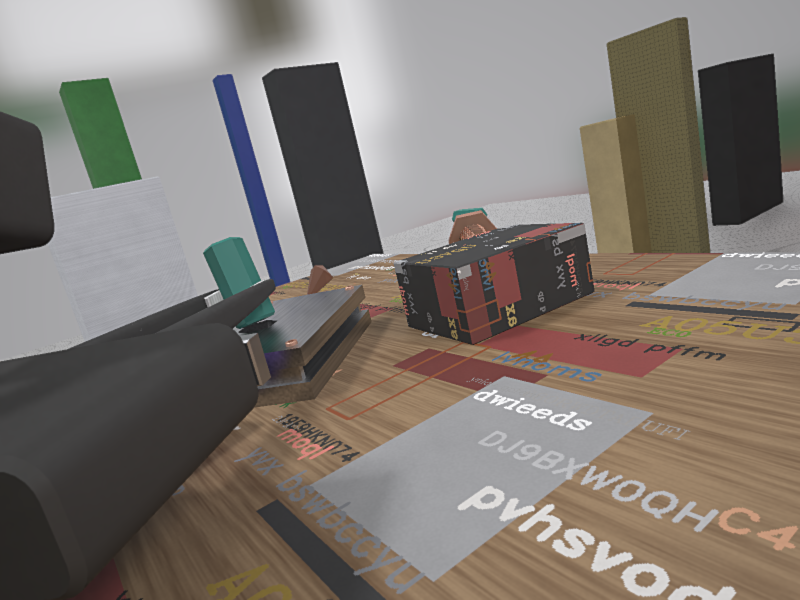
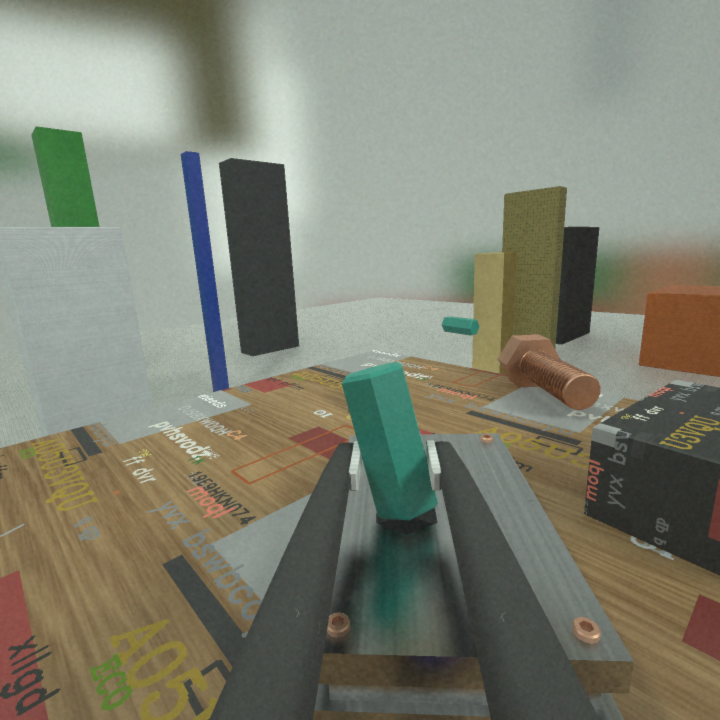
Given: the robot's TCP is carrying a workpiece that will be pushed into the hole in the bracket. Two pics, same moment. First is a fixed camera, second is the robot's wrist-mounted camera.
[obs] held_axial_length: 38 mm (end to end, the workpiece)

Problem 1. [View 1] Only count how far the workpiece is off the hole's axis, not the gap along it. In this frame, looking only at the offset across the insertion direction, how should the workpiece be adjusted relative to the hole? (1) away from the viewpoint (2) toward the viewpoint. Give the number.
1
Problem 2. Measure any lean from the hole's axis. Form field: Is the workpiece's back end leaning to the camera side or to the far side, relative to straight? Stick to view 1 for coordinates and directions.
The back end leans 15° to the far side.
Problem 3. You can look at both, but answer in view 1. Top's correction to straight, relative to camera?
15° toward the camera.
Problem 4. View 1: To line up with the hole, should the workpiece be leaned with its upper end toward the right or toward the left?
Its upper end should be leaned toward the right.
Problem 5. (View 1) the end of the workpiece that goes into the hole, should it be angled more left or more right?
left
